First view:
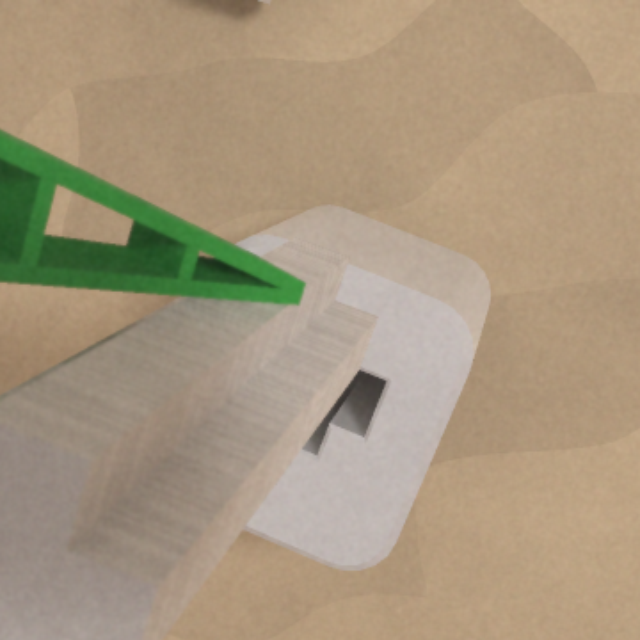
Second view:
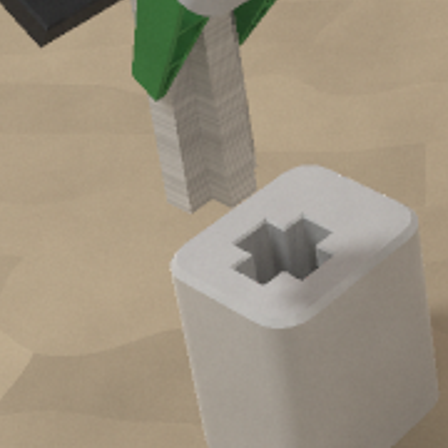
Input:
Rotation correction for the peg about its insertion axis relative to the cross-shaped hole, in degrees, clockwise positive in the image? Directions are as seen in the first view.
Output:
+1.6
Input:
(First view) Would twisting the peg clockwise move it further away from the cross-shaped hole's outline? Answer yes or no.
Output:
No
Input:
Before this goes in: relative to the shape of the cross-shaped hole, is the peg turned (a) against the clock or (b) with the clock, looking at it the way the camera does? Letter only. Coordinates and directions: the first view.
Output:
a
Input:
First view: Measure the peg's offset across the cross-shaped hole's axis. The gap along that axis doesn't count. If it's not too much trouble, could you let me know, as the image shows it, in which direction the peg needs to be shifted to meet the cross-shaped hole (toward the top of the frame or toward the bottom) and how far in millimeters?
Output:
Toward the bottom of the frame, 17 mm
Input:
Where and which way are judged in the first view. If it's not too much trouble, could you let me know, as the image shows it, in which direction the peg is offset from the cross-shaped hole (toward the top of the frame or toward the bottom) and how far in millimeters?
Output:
Toward the top of the frame, 17 mm
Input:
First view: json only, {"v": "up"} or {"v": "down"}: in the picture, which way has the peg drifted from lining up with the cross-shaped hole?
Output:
{"v": "up"}
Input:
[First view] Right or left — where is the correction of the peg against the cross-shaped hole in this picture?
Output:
Left
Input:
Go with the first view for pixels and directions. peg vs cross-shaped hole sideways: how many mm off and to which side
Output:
5 mm, right
